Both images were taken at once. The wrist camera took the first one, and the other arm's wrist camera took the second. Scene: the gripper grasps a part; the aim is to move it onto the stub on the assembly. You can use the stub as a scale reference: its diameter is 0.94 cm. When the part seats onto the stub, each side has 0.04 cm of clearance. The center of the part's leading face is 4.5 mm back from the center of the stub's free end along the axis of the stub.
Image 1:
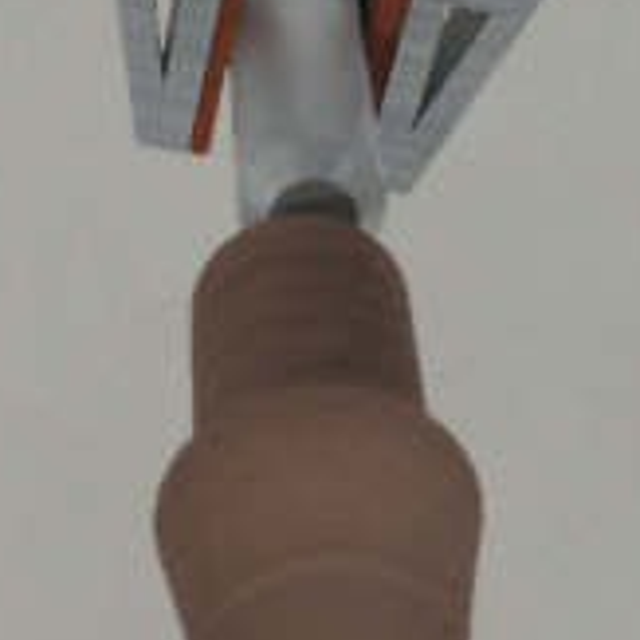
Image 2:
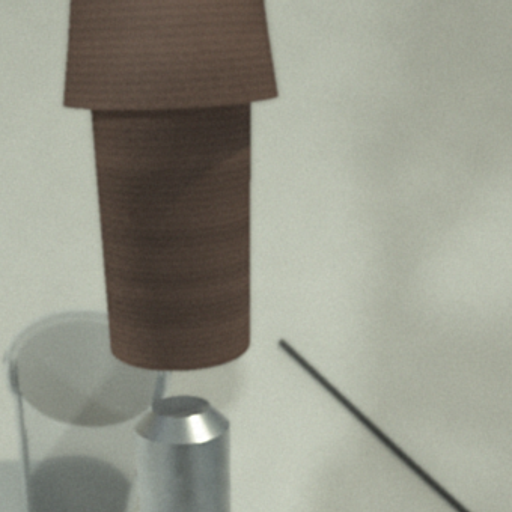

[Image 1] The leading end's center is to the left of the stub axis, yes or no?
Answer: Yes
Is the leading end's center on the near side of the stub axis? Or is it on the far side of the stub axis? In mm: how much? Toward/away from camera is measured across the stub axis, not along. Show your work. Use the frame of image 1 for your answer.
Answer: Image 1: leading end at (300, 311), stub at (313, 220)
Image 2: leading end at (180, 348), stub at (181, 406)
Let g be the gap along the axis, d the offset away from image 1's camera, and s the offset to the right in image 1
s ≈ -1.4 mm
In image 1 it looks 5.2 mm out along the axis: 0.5 g + 0.87 d + 0.01 s = 5.2
In image 2 it looks 5.6 mm out along the axis: 0.93 g + 0.35 d - 0.12 s = 5.6
Solving: g = 4.6 mm, d = 3.4 mm
Answer: Far side, 3.4 mm
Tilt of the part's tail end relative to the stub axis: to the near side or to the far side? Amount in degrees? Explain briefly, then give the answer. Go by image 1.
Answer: If it were straight, the part would be seen about 32° from end-on
It's seen about 32° from end-on
Its tail end leans 32 - 32 = 0°
Answer: 0°
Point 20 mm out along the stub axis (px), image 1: (333, 408)
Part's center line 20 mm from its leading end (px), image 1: (317, 508)
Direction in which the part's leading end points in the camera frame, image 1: [-0.05, -0.70, 0.71]
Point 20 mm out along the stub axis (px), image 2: (171, 182)
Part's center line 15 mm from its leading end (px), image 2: (173, 182)
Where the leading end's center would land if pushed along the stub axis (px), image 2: (182, 392)
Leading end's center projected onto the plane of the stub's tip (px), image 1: (296, 272)
